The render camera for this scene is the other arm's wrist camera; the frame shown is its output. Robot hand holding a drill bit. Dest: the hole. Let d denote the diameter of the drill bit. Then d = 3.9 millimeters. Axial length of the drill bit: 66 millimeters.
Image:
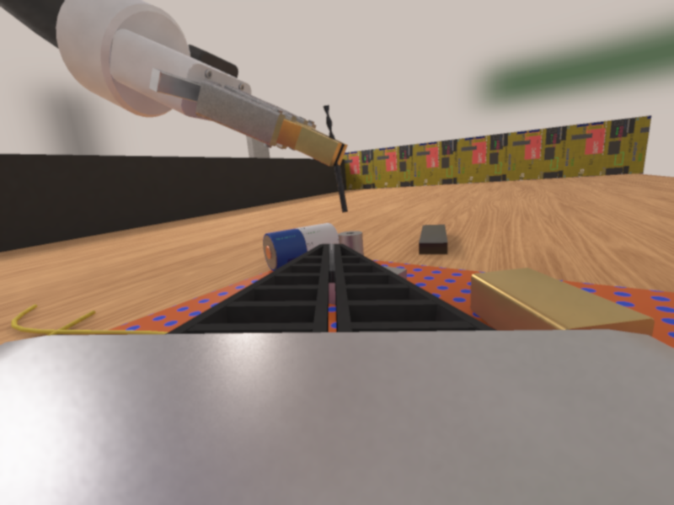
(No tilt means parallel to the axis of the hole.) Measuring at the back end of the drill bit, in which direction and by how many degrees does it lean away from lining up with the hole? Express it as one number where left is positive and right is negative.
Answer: +6°
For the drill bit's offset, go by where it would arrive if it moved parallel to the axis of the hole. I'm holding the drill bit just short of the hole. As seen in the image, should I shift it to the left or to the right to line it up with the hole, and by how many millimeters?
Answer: To the right, 2.3 mm
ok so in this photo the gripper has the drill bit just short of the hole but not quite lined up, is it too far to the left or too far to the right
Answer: too far to the left
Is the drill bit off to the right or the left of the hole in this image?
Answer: The left
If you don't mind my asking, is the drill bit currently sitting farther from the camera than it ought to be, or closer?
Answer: farther
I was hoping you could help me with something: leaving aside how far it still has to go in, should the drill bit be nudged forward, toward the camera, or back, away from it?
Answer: forward
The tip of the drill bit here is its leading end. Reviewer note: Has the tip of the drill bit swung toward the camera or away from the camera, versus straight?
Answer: The tip has swung 6° toward the camera.
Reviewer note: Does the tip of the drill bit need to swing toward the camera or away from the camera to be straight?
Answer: The tip needs to swing 6° away from the camera.
